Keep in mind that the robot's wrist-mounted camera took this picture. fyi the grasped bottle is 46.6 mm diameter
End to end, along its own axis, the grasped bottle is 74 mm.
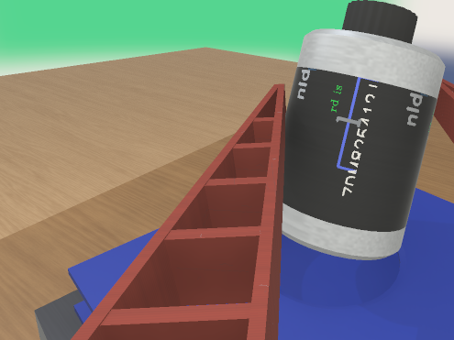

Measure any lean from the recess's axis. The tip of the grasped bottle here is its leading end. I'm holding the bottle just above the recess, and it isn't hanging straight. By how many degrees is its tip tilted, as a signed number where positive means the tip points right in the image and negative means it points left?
-8°
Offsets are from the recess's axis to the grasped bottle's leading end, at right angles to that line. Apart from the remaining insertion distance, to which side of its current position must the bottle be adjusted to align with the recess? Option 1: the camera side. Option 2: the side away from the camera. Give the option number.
2
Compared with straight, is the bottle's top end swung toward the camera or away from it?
The top end is swung away from the camera.
